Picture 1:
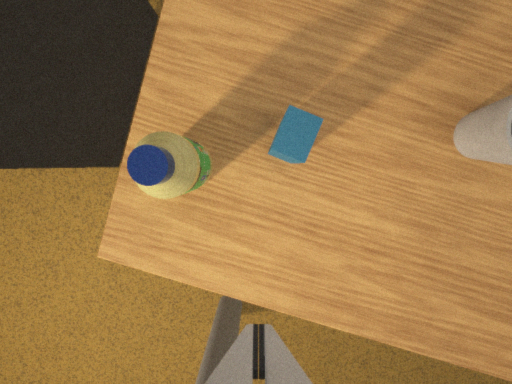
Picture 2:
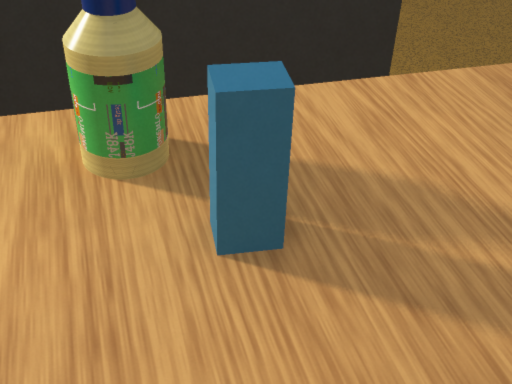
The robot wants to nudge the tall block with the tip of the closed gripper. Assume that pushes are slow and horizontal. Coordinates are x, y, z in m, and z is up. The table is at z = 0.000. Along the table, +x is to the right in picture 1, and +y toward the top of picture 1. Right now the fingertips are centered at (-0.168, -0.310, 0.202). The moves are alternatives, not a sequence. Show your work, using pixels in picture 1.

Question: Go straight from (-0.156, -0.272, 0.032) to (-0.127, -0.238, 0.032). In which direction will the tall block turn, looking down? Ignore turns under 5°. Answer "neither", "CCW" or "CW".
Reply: Center of mass: (290, 139)
Path: (272, 189) to (303, 152)
Looking along the push, its line passes 0.018 m right of the center of mass.
Pushing on the right turns it counterclockwise.
Answer: CCW

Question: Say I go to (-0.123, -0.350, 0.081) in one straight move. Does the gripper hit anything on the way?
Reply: Path of the gripper's tip: (258, 328) to (315, 290)
Height above the table: 0.202 m to 0.081 m
Nothing is in the way.
Answer: No.
